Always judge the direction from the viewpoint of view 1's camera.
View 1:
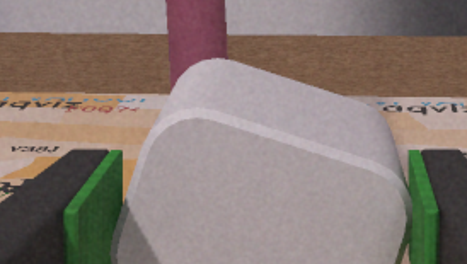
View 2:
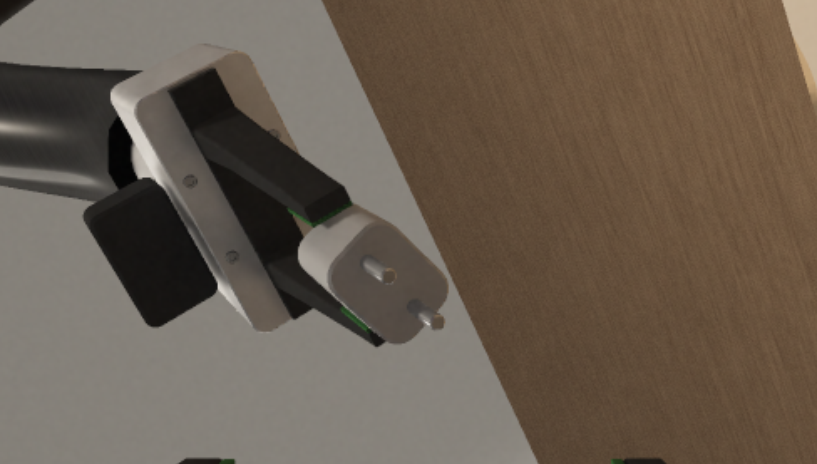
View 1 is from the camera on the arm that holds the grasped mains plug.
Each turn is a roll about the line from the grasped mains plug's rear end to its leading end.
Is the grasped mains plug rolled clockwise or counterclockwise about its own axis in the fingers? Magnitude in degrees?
18 degrees clockwise

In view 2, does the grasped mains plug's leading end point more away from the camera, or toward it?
Toward

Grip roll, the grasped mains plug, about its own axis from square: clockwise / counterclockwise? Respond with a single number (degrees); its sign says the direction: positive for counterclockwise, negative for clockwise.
-18

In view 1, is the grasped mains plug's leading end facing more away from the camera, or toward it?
Away
